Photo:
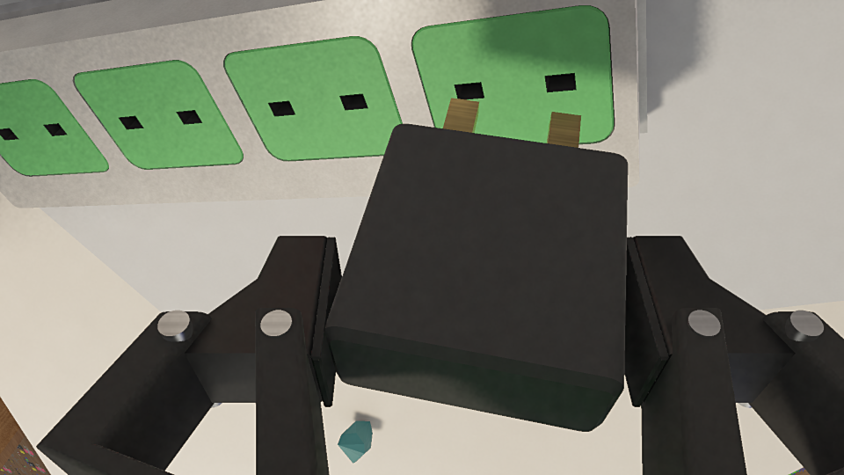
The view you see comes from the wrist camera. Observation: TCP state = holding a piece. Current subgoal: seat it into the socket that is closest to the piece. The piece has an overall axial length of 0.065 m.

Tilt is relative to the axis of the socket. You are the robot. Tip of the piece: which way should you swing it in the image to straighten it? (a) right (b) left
a
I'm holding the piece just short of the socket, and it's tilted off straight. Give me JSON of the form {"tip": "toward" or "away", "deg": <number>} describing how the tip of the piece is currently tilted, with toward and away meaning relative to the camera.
{"tip": "toward", "deg": 6}
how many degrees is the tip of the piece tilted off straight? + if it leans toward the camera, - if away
+6°
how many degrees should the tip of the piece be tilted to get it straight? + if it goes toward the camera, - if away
-6°
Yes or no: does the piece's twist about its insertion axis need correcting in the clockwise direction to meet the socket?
No
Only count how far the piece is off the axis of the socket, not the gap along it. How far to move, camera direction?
3 mm away from the camera.
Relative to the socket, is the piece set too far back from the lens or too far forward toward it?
Too far forward toward the lens, 3 mm.
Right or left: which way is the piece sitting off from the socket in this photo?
right
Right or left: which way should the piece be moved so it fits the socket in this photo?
left
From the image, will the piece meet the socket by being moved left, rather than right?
Yes
